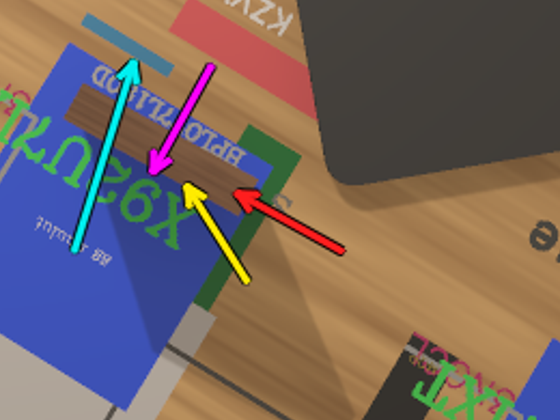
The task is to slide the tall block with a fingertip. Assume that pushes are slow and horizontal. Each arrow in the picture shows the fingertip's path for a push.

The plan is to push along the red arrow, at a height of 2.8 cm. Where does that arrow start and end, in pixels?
From (341, 250) to (238, 193)

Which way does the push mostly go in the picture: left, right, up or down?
left

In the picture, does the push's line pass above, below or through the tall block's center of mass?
Through it

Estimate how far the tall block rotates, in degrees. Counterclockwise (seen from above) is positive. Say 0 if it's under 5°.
0
